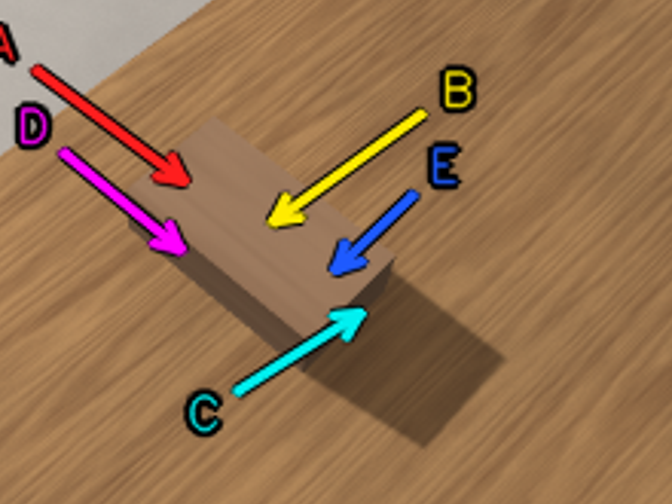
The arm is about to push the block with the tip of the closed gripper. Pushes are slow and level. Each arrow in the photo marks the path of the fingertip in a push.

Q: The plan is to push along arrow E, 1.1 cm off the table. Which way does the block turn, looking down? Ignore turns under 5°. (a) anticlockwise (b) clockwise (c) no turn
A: b
